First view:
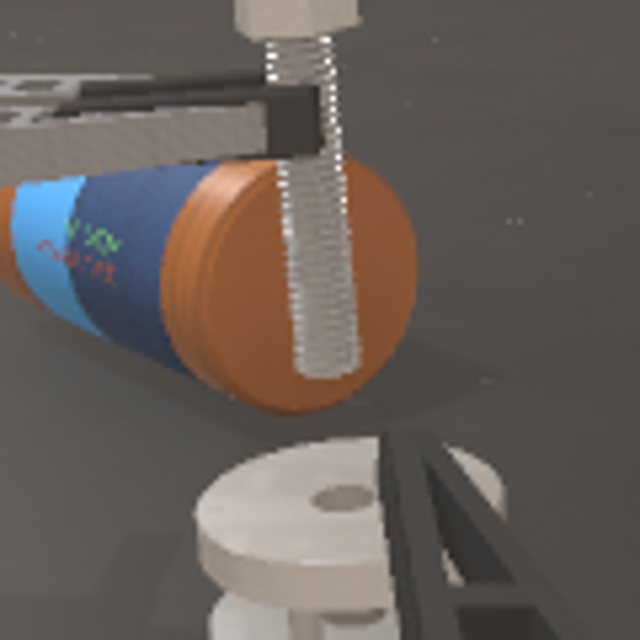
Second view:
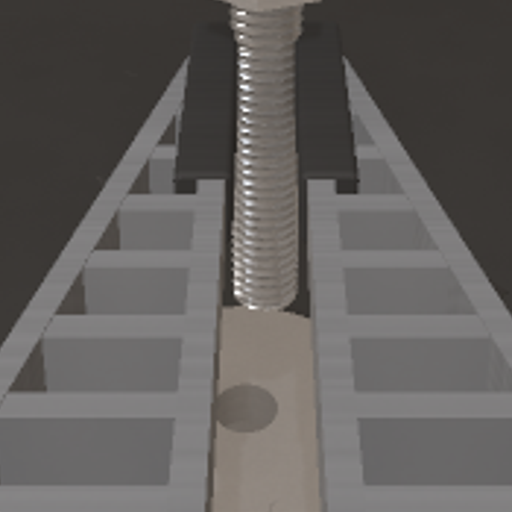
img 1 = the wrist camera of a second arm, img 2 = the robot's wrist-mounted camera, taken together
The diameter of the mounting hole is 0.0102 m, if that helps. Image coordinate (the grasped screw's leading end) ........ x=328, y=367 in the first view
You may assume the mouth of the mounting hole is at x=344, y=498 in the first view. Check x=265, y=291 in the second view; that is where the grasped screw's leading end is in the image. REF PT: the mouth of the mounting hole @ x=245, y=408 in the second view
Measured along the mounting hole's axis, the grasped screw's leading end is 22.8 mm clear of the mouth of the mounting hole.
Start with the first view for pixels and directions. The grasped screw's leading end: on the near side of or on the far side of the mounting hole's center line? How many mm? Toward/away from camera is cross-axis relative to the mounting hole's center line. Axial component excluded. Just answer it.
3.0 mm to the near side
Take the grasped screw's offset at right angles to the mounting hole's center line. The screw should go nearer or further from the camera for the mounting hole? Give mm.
Further, 3.0 mm.
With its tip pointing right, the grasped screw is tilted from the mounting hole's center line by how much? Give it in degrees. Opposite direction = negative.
0
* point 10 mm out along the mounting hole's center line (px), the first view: x=338, y=438
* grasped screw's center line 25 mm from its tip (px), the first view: x=313, y=205
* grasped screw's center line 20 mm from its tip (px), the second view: x=265, y=178
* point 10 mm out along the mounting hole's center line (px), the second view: x=245, y=358
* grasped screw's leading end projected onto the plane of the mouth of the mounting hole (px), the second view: x=265, y=408
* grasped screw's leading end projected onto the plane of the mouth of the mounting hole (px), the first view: x=341, y=506
